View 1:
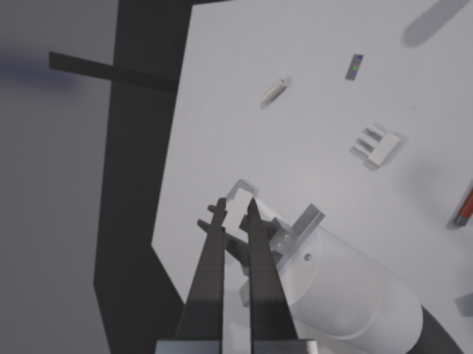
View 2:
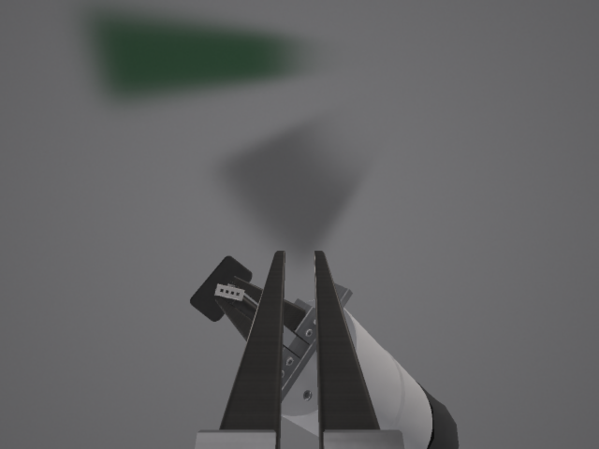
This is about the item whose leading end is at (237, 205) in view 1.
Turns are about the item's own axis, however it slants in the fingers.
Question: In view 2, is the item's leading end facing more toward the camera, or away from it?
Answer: Toward

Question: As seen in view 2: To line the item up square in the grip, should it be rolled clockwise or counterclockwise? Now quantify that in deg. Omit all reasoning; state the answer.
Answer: Clockwise, 24.5°

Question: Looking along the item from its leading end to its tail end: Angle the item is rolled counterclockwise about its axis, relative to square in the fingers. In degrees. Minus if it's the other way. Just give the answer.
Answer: 24.5

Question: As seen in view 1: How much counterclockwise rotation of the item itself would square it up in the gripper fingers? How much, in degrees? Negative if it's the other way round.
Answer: 24.5

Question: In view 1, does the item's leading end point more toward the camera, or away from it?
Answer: Away
